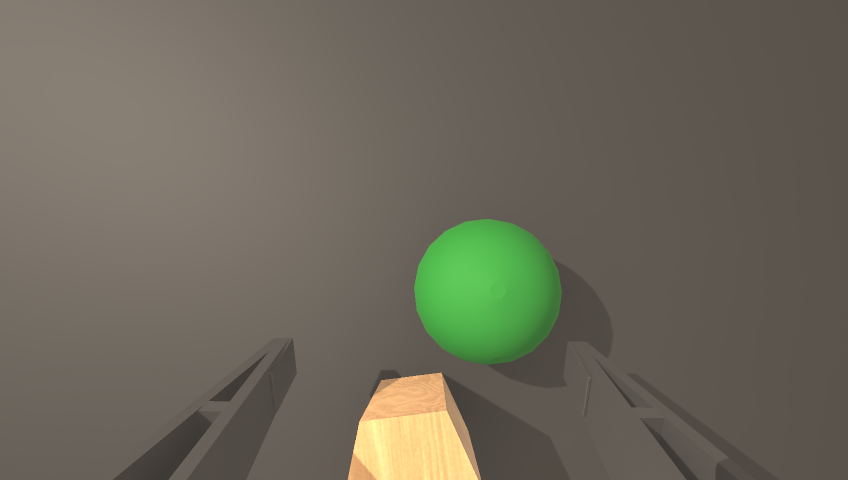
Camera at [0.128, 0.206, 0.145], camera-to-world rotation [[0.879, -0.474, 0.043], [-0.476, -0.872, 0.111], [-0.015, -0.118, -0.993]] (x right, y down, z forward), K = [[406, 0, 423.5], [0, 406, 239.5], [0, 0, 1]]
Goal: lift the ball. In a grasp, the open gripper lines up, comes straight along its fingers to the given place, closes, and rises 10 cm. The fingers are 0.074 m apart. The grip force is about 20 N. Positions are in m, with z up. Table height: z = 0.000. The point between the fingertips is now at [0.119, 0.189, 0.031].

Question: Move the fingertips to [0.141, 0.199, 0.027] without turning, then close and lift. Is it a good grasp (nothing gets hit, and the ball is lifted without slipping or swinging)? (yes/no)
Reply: yes

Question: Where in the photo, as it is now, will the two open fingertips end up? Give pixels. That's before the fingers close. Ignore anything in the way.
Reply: [353, 287] and [610, 289]

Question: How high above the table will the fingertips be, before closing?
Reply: 0.027 m

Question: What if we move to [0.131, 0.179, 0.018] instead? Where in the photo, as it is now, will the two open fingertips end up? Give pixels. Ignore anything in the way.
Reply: [359, 361] and [602, 364]

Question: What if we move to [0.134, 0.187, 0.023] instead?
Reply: [351, 335] and [604, 338]

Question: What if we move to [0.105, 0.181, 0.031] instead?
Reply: [263, 409] and [536, 413]

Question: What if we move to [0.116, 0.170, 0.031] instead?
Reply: [316, 425] and [592, 429]

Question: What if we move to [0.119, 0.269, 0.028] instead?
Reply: [181, 116] and [425, 117]
